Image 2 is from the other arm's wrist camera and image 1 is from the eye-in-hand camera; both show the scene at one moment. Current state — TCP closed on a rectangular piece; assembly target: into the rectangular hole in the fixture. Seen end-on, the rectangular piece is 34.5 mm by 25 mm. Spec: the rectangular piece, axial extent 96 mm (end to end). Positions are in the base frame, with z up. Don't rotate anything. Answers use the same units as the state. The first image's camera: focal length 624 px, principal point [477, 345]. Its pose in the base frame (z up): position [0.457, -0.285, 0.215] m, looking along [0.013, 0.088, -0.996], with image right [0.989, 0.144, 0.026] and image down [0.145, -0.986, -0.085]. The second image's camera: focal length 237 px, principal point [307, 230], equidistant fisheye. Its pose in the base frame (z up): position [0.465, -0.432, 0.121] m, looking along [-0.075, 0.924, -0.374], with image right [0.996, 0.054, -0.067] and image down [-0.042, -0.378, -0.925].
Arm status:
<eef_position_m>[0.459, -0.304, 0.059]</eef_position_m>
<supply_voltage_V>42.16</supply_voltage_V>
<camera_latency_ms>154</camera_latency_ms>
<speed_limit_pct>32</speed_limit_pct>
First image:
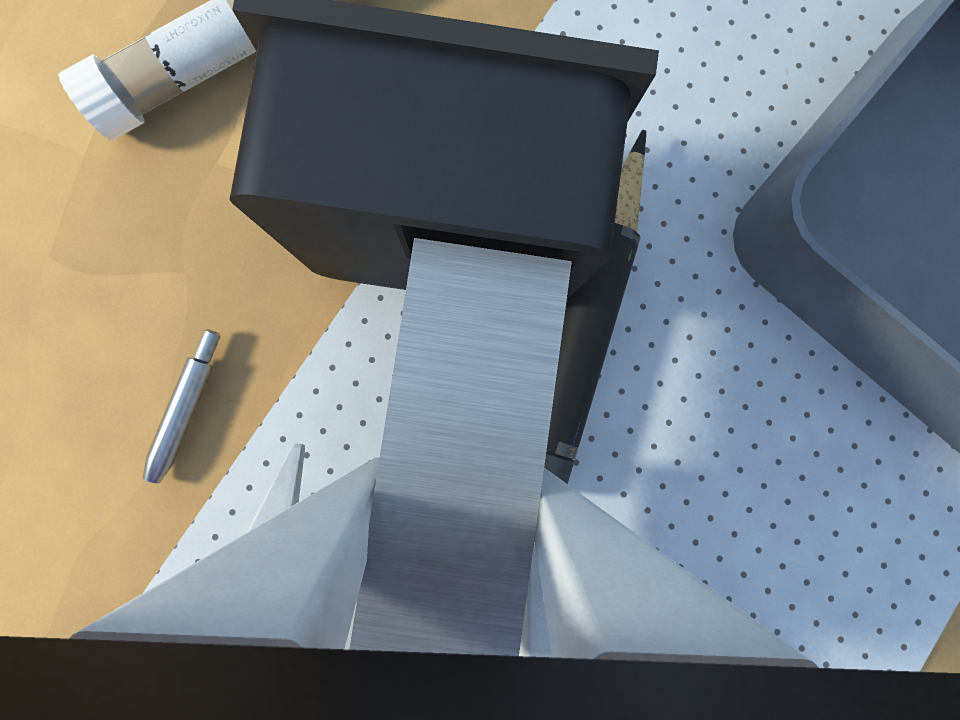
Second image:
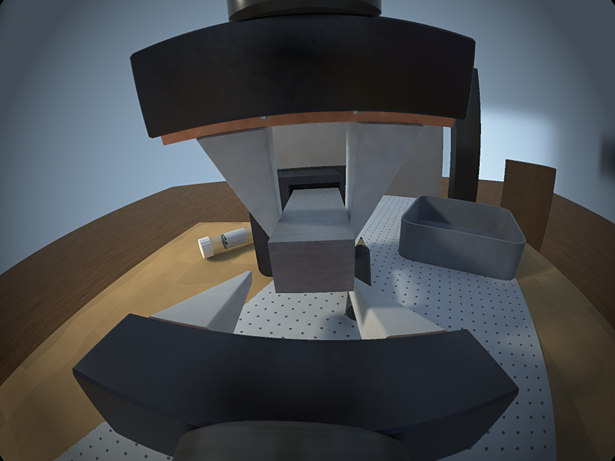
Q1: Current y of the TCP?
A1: -0.304 m
